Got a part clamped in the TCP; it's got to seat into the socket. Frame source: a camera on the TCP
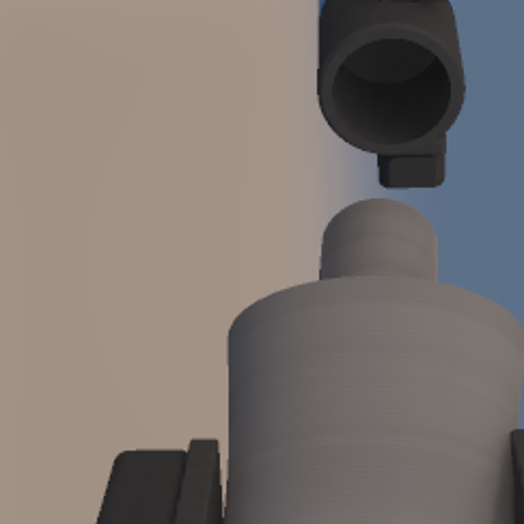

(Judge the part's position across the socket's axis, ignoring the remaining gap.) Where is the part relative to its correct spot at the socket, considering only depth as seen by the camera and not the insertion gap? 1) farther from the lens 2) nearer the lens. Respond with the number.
1

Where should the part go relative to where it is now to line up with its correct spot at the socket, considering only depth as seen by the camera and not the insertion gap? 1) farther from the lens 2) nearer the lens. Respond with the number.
2

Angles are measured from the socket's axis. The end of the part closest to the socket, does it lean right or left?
It leans right.

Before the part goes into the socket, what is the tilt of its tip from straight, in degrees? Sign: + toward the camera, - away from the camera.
+5°

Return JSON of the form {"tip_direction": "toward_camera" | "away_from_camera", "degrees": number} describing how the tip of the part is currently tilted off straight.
{"tip_direction": "toward_camera", "degrees": 5}

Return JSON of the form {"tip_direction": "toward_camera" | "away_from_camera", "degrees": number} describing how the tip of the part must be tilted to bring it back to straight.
{"tip_direction": "away_from_camera", "degrees": 5}

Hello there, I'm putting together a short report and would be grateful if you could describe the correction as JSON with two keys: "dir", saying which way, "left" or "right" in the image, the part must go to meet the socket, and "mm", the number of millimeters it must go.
{"dir": "right", "mm": 1.9}

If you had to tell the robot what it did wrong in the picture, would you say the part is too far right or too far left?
I'd say it's too far left.
